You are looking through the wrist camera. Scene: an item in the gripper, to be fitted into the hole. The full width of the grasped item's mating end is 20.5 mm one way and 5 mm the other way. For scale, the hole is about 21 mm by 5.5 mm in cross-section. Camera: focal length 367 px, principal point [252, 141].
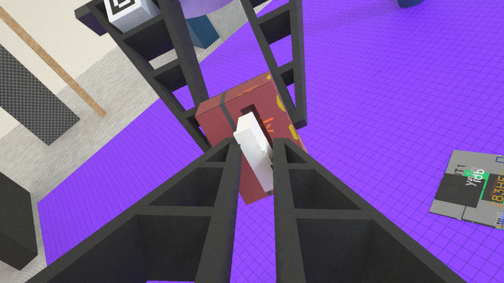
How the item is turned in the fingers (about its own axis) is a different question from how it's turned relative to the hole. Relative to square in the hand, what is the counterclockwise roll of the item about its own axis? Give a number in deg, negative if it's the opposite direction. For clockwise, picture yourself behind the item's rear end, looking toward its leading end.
26
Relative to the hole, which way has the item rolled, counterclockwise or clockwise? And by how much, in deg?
0°
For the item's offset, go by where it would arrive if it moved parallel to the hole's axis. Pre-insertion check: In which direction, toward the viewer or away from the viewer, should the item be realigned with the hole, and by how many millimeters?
Away from the viewer, 1.1 mm
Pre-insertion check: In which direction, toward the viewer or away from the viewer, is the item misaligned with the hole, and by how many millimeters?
Toward the viewer, 1.1 mm
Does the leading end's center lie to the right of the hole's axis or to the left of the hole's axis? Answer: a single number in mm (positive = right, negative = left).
-0.3
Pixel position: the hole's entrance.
[259, 130]
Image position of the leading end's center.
[258, 139]
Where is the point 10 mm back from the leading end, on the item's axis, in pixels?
[258, 152]
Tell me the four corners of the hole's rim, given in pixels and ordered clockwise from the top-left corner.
[239, 109], [253, 103], [277, 151], [264, 156]
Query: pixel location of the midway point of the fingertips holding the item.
[257, 150]
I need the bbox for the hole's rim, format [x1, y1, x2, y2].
[239, 103, 277, 156]
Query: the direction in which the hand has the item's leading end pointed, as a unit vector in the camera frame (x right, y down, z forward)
[0.03, -0.42, 0.91]
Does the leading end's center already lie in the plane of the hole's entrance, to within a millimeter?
no
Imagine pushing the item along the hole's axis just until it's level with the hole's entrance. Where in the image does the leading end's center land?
[258, 128]
